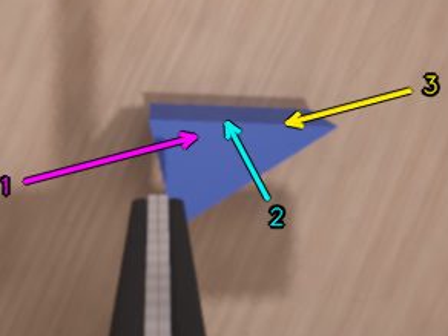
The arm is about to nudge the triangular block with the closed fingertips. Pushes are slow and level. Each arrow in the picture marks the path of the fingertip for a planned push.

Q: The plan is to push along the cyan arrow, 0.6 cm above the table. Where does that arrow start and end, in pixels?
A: From [267, 198] to [227, 123]

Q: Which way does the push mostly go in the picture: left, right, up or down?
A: up

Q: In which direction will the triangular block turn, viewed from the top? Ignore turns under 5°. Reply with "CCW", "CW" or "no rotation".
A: CCW
